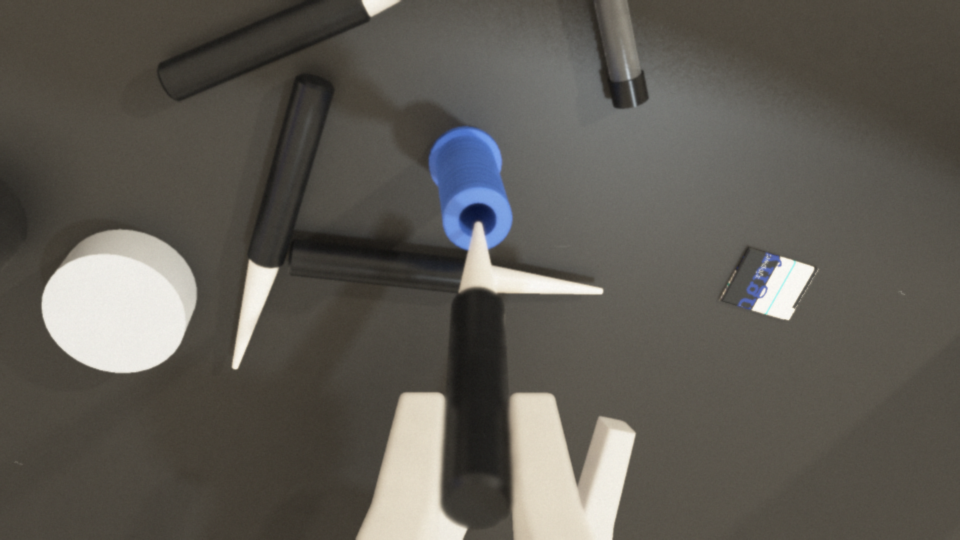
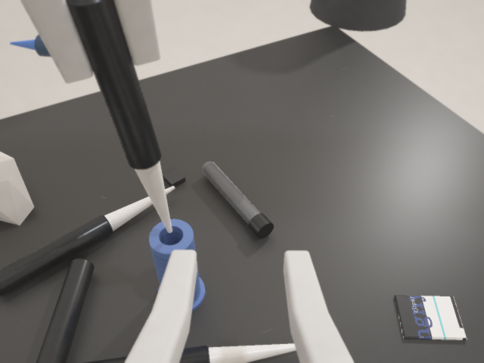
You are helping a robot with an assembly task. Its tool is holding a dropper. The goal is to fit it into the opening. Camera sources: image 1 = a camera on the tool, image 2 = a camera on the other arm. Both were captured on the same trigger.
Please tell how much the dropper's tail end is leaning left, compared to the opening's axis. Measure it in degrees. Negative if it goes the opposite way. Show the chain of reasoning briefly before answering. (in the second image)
Leading end at (170, 231)
50 mm back along its center line: (139, 142)
If it were straight, that would be at (152, 137)
The difference has a component of 13.8 px left
At about 3.05 px/mm, that's 13.8 / 3.05 = 4.5 mm
Its tail end leans asin(4.5 / 50) = 5° that way, so its leading end points right
Final answer: 5
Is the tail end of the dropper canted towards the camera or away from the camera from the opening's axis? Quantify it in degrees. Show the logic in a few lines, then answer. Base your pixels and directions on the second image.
Leading end at (170, 231)
50 mm back along its center line: (139, 142)
If it were straight, that would be at (152, 137)
The difference has a component of 2.1 px towards the camera
At about 1.92 px/mm, that's 2.1 / 1.92 = 1.1 mm
Its tail end leans asin(1.1 / 50) = 1° that way, so its leading end points away from the camera
Final answer: Towards, 1 deg
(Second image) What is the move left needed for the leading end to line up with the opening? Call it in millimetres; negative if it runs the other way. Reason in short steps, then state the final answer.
Leading end at (170, 231), opening at (171, 235)
Gap along the axis ≈ 3.0 mm
Pushed straight in, it lands at (170, 235)
Its miss has a component of 0.2 px left
Scale that way ≈ 2.45 px/mm
Offset = 0.2 / 2.45 = 0.1 mm
Final answer: -0.1
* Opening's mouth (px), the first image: (477, 220)
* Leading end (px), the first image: (478, 225)
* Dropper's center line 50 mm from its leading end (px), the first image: (477, 327)
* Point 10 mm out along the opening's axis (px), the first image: (481, 236)
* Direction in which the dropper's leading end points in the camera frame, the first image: [0.00, -0.47, 0.88]
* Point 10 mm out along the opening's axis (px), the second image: (168, 219)
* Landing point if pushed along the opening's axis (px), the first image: (477, 220)
